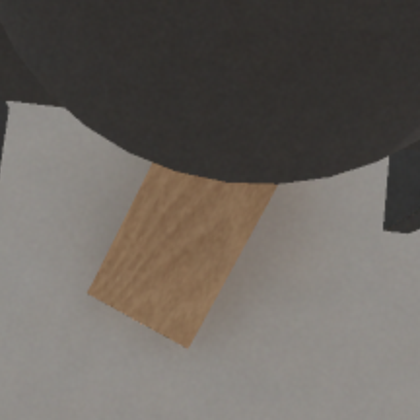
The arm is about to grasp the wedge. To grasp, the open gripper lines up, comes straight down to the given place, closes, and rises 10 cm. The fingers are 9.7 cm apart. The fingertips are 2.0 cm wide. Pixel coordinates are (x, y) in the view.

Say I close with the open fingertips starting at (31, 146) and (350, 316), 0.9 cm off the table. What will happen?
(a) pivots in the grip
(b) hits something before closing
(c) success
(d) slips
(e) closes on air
c
